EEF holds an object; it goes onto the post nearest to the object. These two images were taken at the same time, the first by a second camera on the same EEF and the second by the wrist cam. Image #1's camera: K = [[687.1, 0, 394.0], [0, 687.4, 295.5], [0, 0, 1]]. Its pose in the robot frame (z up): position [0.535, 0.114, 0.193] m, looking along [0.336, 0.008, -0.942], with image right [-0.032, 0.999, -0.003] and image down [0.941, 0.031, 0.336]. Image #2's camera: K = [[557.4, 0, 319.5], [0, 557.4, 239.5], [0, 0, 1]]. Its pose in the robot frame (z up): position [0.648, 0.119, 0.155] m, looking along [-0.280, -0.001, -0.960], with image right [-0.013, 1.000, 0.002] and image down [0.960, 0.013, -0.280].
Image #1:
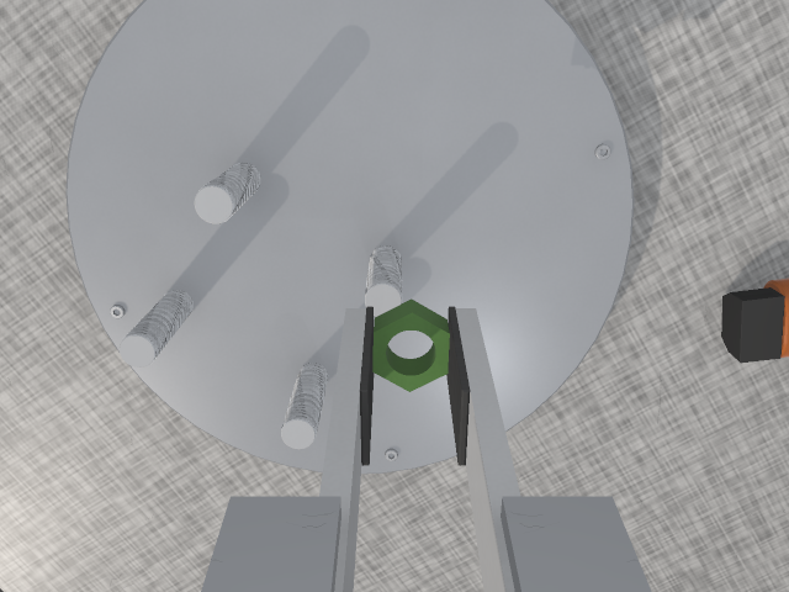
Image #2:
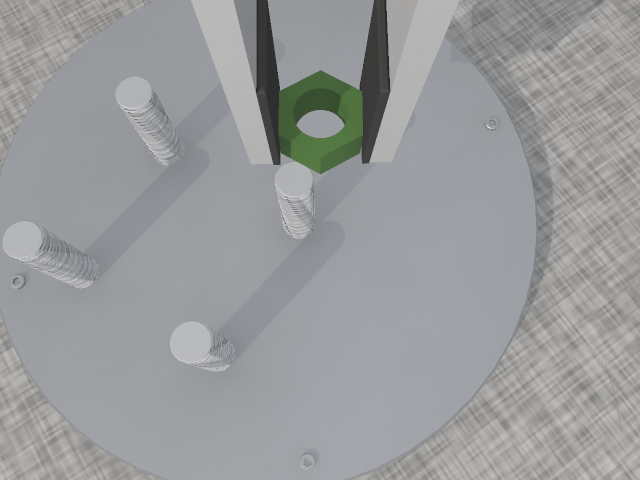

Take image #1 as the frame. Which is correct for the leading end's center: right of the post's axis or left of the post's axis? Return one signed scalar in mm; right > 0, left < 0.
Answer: 6.4
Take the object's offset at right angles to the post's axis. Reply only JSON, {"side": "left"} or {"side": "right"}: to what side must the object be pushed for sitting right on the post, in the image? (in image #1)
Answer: {"side": "left"}
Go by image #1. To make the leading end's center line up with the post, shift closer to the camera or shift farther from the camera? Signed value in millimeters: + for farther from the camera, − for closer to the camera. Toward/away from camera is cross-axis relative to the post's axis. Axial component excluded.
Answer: 0.1
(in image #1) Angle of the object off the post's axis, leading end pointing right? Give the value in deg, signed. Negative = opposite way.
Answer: 0
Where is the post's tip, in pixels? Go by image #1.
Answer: x=383, y=301
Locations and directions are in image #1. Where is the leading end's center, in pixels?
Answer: x=410, y=337
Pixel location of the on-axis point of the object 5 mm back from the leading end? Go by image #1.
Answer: x=410, y=346
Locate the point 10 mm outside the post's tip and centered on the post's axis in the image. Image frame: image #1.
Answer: x=382, y=315
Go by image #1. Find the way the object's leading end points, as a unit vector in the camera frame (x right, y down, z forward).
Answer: [0.00, -0.34, 0.94]
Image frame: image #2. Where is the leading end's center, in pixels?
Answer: x=320, y=133
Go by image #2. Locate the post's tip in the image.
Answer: x=294, y=178
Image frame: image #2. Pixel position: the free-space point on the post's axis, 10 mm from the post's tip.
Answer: x=292, y=162
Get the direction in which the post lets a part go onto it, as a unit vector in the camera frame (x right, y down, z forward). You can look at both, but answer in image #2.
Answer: [0.00, 0.28, 0.96]
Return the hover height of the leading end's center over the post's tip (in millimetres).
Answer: 23.8
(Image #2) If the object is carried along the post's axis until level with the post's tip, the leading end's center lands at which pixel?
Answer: x=320, y=177
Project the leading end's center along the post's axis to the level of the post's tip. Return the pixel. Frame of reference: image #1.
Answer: x=408, y=300
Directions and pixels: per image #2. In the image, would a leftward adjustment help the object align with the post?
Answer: Yes
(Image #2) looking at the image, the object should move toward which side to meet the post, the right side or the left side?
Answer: the left side
